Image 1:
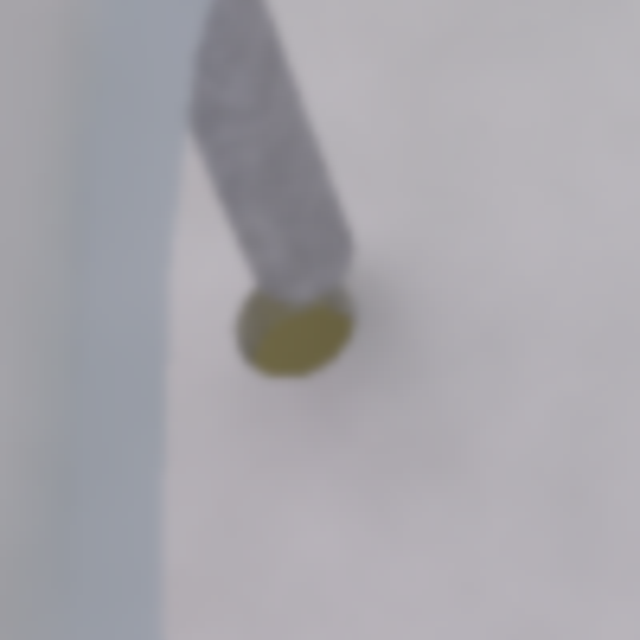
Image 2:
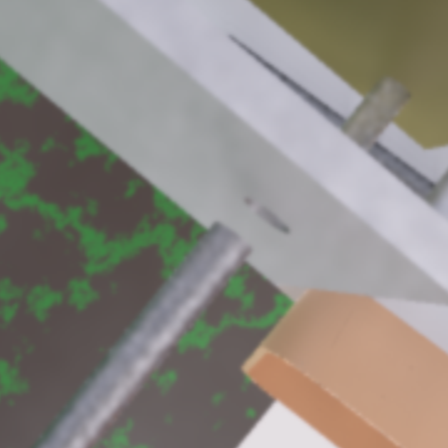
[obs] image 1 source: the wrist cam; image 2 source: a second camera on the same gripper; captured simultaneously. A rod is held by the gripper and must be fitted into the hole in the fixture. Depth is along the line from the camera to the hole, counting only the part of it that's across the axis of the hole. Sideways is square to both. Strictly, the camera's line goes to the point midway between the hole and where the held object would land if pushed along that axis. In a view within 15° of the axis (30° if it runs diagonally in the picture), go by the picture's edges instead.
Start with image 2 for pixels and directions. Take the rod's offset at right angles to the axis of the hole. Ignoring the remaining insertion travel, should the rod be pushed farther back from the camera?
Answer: No.
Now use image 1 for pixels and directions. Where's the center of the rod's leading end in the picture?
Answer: [301, 254]
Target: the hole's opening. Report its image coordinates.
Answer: [295, 323]
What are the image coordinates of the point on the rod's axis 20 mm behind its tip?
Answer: [225, 61]
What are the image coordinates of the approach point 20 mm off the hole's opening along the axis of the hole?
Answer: [219, 139]
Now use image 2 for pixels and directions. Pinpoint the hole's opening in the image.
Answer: [266, 215]
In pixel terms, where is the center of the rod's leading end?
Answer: [233, 236]
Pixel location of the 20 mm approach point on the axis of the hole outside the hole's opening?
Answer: [156, 352]
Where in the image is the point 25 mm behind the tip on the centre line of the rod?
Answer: [97, 404]
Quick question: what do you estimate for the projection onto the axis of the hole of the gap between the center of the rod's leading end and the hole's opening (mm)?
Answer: 3.9 mm
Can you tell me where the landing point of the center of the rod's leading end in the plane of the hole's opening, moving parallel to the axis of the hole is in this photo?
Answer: [254, 209]
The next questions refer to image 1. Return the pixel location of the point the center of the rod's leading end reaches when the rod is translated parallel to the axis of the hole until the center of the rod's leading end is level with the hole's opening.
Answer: [314, 287]
